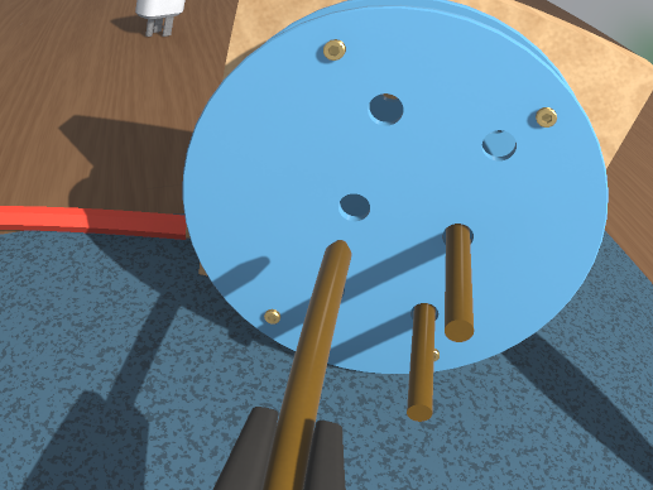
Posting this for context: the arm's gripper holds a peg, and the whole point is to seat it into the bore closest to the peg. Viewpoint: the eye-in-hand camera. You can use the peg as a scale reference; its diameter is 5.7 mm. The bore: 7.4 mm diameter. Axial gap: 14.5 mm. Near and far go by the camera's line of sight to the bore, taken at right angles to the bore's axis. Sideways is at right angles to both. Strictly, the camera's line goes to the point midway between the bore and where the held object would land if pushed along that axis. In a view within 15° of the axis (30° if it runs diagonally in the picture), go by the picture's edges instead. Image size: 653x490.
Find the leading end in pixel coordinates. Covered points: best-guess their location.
[340, 245]
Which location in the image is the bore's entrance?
[354, 207]
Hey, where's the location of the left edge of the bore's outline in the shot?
[338, 203]
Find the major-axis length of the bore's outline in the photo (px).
32 px
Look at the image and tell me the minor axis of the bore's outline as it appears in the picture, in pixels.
27 px
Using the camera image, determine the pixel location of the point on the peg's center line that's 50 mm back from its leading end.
[295, 426]
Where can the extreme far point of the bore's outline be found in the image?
[350, 220]
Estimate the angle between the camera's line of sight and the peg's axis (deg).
34°
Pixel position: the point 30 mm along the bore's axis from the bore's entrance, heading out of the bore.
[333, 283]
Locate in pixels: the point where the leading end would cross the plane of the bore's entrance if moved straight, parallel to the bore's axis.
[350, 212]
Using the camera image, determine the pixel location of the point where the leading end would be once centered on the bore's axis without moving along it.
[345, 240]
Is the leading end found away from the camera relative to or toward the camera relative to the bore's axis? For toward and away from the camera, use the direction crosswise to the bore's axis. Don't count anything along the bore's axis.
Away
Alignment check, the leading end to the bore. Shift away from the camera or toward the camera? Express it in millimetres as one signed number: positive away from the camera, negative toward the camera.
-2
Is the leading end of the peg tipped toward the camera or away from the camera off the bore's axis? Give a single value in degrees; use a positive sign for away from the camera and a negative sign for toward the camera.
0
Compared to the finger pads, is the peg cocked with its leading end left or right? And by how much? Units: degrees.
0°
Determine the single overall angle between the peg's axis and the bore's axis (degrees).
0°
